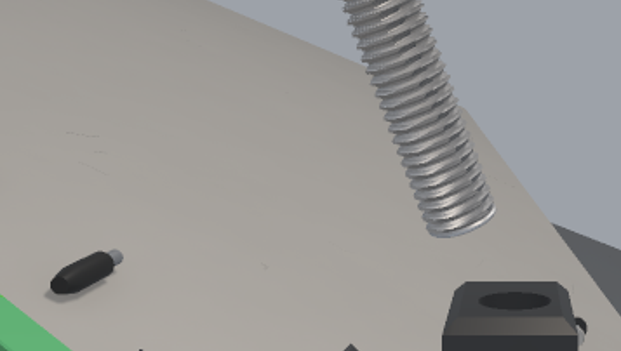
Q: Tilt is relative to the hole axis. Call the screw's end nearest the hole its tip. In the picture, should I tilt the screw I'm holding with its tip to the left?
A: Yes
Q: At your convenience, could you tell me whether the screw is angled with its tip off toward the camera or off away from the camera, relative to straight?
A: Away
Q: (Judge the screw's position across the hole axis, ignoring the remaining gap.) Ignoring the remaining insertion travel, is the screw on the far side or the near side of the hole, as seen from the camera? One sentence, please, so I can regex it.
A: It is on the near side.
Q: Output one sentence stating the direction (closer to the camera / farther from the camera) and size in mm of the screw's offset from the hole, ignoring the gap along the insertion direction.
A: The screw is 5 mm closer to the camera.
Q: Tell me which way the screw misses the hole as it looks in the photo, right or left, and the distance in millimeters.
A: Left, 8 millimeters
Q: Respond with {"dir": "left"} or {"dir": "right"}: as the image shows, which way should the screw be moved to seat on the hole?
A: {"dir": "right"}
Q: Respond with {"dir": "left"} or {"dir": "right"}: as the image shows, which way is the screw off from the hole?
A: {"dir": "left"}
